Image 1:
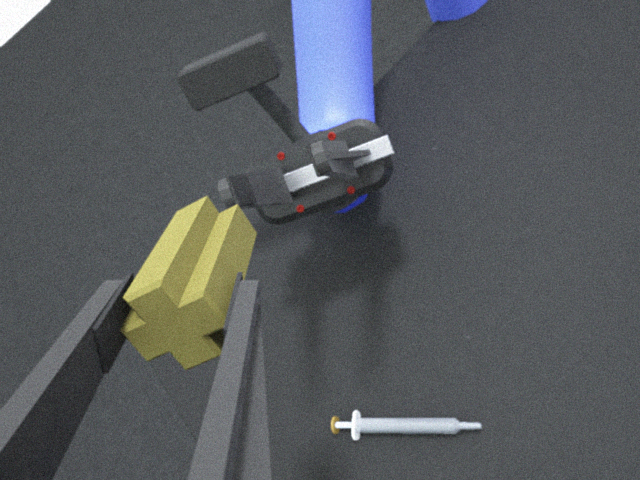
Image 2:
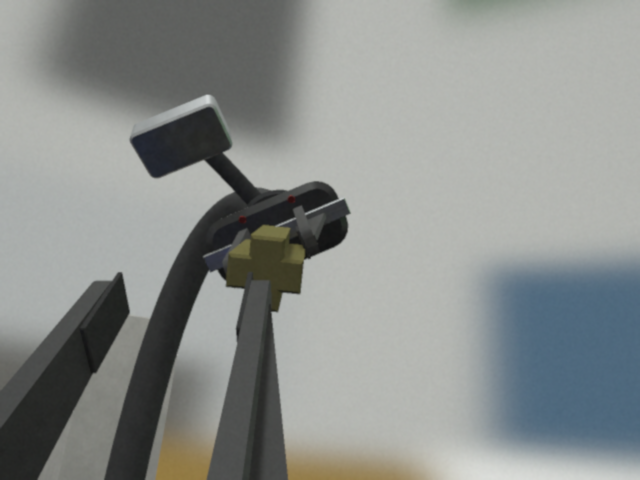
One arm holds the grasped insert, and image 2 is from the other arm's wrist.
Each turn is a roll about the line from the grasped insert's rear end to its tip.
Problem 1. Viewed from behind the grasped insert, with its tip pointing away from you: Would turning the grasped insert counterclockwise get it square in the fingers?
no

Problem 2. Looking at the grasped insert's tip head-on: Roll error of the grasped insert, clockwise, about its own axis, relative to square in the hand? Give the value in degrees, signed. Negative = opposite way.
29

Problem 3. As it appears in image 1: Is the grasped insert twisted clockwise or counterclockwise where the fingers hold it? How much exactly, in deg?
counterclockwise, 29°

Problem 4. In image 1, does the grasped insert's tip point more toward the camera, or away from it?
away

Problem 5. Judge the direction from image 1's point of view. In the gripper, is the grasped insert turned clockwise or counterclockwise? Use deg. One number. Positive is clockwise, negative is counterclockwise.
-29
